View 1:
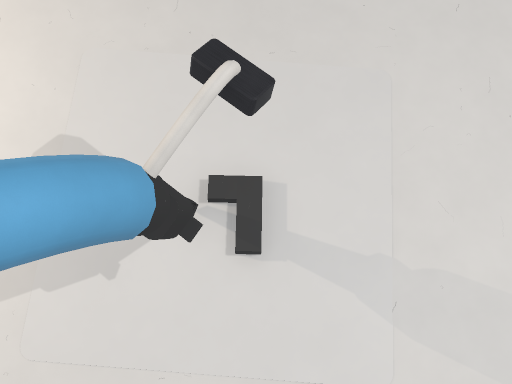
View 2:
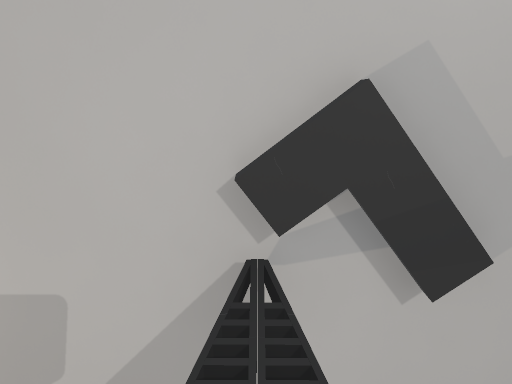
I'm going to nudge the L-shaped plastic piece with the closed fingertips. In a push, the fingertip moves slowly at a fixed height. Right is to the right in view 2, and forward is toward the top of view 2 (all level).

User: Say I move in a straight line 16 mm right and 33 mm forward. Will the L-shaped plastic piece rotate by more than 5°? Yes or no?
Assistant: Yes

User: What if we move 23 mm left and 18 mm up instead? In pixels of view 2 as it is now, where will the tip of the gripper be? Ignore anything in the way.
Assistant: (190, 288)
